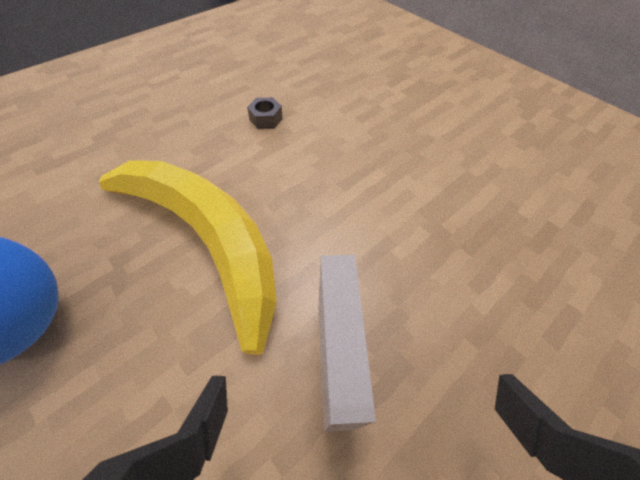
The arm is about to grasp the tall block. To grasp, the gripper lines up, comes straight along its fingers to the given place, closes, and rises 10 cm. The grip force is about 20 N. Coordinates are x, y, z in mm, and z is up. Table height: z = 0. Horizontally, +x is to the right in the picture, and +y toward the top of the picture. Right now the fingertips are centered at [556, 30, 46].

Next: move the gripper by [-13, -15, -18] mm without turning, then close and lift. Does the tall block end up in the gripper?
Yes

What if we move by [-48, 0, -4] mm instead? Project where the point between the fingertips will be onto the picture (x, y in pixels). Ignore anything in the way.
[240, 393]
